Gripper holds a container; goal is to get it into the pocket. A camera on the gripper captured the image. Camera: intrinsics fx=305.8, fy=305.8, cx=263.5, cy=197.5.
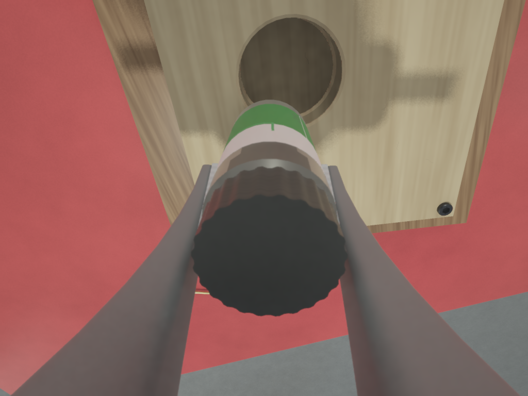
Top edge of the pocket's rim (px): (293, 17)
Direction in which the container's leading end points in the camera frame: [0.02, -0.48, 0.88]
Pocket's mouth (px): (290, 77)
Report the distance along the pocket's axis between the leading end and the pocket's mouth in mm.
Can't tell exactly when looking along the axis: roughly 1 to 15 mm. A side view would settle it.
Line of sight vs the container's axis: 17.3°
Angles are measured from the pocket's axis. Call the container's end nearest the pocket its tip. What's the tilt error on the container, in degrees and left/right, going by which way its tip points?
2.3° right
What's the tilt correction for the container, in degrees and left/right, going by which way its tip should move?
2.3° left
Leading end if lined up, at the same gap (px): (291, 79)
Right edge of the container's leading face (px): (302, 137)
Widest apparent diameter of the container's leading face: 65 px
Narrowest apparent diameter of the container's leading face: 63 px
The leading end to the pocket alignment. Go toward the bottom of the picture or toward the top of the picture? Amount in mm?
22 mm up
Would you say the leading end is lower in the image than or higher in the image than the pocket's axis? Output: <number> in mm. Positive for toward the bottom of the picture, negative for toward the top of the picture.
22
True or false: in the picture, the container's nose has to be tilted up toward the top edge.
True
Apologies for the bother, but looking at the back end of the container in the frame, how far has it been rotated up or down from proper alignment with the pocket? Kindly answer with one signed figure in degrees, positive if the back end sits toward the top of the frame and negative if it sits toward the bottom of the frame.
+2.4°
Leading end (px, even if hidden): (269, 137)
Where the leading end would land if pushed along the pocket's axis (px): (269, 134)
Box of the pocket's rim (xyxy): [238, 17, 342, 128]
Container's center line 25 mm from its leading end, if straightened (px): (272, 162)
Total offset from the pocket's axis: 24 mm
